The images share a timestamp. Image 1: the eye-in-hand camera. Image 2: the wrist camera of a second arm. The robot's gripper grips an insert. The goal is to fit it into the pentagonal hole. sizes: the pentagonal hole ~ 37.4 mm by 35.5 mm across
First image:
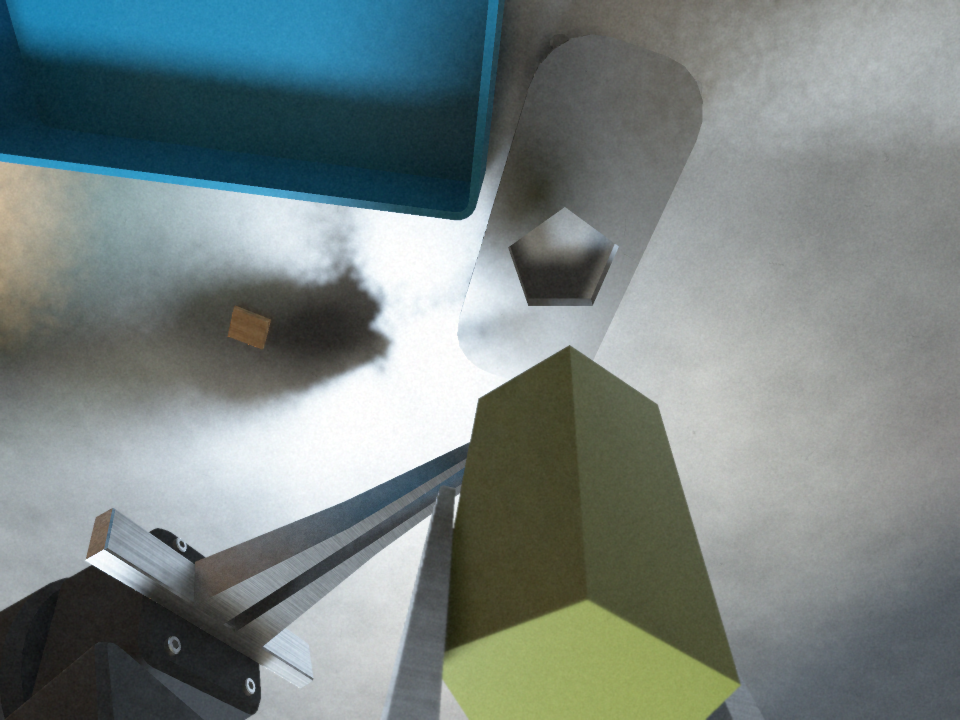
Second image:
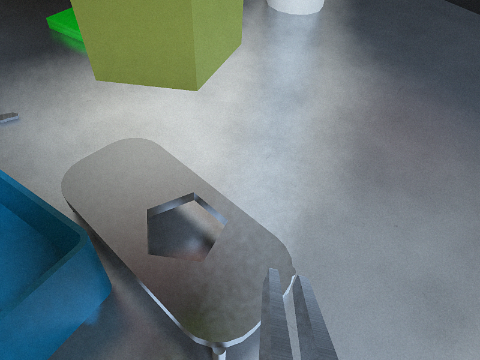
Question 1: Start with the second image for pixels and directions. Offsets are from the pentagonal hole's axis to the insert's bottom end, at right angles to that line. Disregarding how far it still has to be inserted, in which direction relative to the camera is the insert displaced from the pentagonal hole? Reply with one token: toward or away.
toward
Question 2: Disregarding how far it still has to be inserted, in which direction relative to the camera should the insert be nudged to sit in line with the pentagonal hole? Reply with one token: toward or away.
away
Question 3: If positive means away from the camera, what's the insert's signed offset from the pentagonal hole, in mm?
-5.4 mm
